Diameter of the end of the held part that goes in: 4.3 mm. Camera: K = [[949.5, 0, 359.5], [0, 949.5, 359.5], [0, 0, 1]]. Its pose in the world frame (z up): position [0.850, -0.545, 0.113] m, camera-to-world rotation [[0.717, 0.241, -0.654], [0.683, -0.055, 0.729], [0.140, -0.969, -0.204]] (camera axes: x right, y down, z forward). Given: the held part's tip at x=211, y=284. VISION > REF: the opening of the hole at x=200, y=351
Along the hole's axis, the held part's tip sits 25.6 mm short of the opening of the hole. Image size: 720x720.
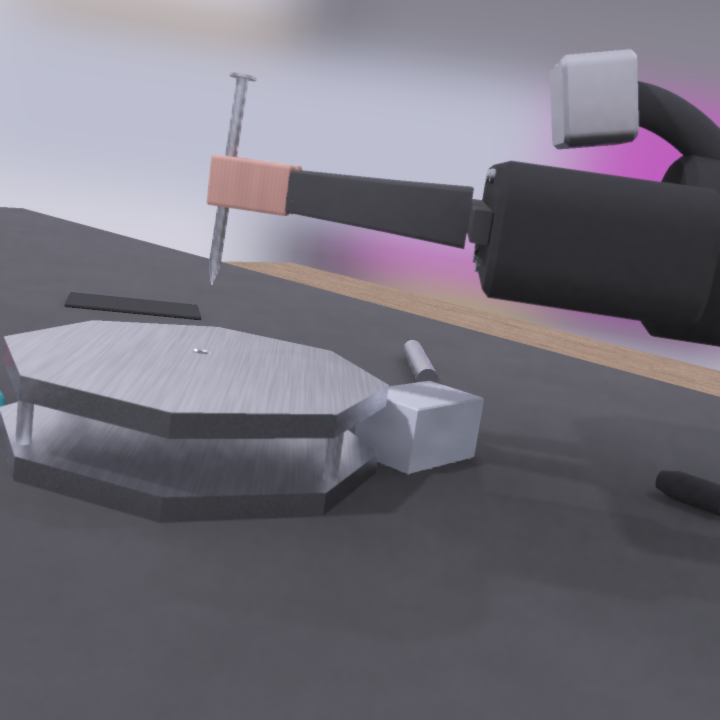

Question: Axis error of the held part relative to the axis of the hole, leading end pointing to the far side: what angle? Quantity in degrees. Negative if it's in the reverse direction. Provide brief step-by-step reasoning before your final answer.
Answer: If it were straight, the held part would be seen about 82° from end-on
It's seen about 84° from end-on
Its upper end leans 84 - 82 = 2° to the far side, so its leading end points to the near side
=> -2
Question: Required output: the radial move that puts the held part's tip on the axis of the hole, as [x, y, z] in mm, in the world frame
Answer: [-2.5, 0.5, 0.0]
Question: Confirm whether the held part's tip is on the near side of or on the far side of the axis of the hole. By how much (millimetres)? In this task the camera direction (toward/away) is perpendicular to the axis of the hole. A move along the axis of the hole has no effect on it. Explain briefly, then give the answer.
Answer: Leading end at x=211, y=284, hole at x=200, y=351
Gap along the axis ≈ 25.6 mm
Pushed straight in, it lands at x=204, y=353
Its miss has a component of 1.3 px to the near side
Scale that way ≈ 0.59 px/mm
Offset = 1.3 / 0.59 = 2.2 mm
=> near side, 2.2 mm
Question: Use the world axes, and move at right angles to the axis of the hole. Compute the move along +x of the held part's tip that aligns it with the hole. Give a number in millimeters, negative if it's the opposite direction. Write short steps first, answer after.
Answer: Move right ≈ -1.2 mm, along [0.62, 0.78, 0.00]
Move to the far side ≈ 2.2 mm, along [-0.78, 0.62, 0.00]
x: -1.2 × 0.62 + 2.2 × -0.78 = -2.5 mm
=> -2.5
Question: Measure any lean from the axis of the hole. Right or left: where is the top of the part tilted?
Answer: right
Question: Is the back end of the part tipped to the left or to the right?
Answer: right
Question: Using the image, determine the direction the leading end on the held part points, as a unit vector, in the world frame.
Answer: [0.01, -0.06, -1.00]
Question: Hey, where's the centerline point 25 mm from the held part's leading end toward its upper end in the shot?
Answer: x=222, y=215
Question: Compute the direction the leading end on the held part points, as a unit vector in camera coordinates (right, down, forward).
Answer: [-0.17, 0.97, 0.15]
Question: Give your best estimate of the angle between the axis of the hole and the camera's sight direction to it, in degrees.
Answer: 78 degrees
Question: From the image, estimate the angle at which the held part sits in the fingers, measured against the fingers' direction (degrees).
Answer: 88 degrees
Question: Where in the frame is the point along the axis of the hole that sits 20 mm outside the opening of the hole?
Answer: x=206, y=298
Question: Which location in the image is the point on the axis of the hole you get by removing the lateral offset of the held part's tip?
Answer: x=208, y=283
